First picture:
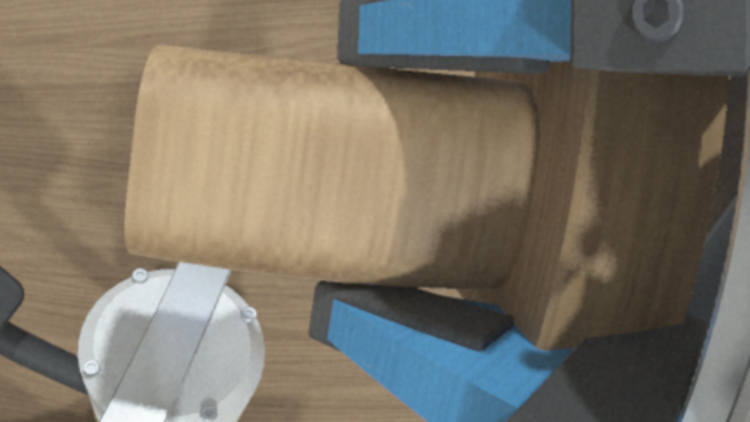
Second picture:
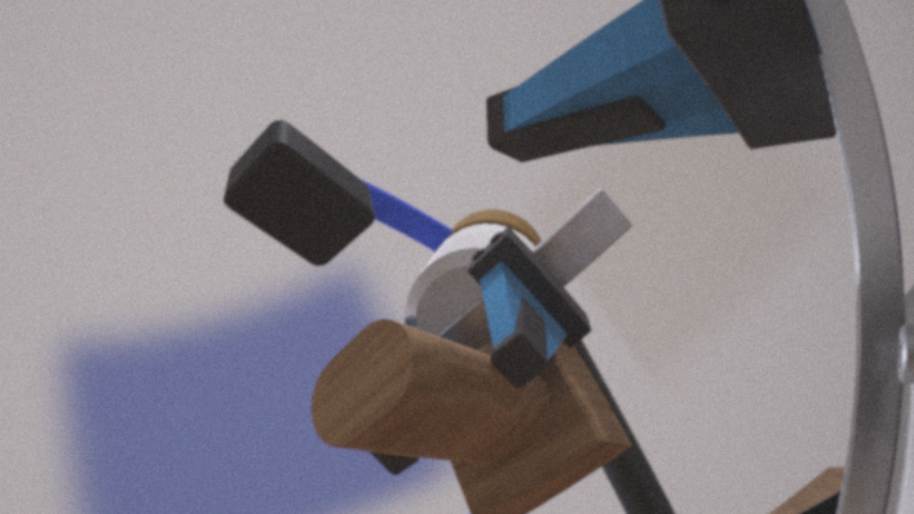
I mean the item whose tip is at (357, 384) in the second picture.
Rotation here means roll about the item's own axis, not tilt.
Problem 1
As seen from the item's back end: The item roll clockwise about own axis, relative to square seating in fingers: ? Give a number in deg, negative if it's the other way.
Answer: 0
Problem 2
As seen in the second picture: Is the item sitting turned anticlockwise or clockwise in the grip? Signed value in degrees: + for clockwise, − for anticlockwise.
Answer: 0
